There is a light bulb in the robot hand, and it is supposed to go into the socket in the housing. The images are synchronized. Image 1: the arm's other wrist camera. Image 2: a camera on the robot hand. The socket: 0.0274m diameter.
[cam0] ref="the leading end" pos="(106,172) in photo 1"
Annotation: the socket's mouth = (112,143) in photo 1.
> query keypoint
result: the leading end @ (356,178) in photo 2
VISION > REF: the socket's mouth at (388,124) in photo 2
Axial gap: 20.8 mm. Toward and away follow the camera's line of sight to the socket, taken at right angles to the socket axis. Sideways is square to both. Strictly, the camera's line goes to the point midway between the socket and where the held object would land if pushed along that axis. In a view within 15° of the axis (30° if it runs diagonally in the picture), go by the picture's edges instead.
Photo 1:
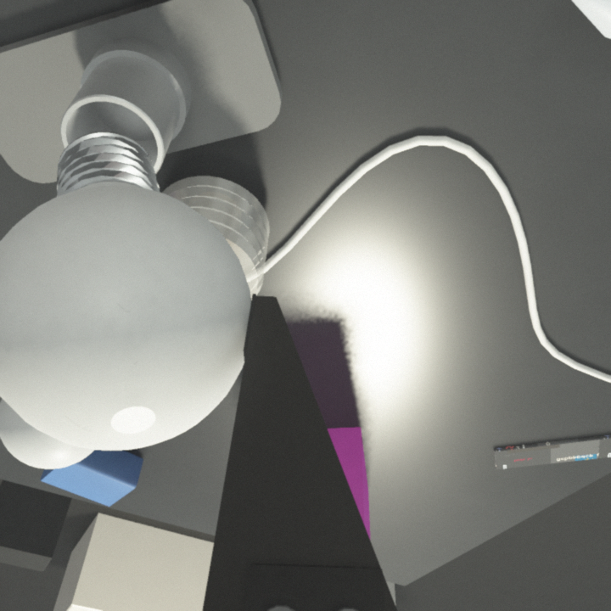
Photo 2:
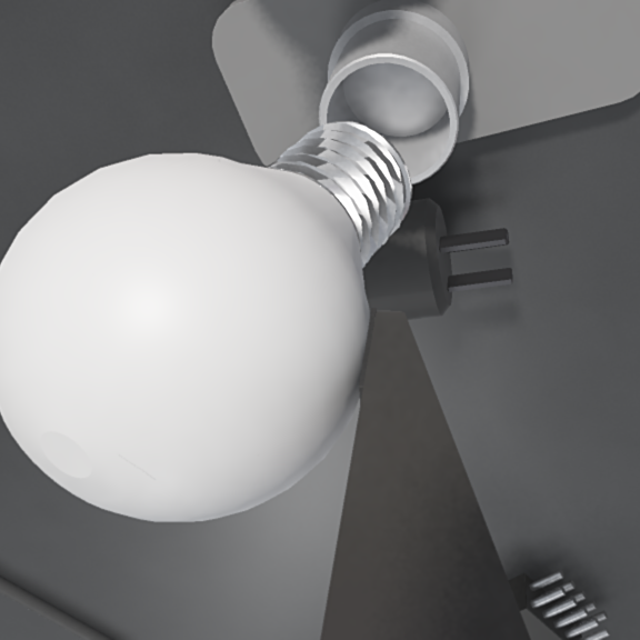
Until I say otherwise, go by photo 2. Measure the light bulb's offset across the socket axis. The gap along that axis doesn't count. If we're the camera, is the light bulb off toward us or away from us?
away from us

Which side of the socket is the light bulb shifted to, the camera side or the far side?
The far side, 5 mm.

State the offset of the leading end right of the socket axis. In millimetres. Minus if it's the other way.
-4

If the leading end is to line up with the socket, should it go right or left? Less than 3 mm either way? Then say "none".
Right

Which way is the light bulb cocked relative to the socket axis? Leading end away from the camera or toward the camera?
Toward

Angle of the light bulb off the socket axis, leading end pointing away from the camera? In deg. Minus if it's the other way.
-5

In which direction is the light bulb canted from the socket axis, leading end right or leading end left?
Right

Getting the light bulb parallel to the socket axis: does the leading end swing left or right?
Left
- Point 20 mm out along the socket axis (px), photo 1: (93,180)
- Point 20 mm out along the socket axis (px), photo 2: (379,162)
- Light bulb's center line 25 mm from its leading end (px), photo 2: (296,235)
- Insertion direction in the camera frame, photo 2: [0.03, -0.57, 0.82]
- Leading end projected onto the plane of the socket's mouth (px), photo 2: (367,138)
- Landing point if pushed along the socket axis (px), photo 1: (125,134)

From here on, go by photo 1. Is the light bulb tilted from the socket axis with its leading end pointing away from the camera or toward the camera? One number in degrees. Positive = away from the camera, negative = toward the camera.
+11
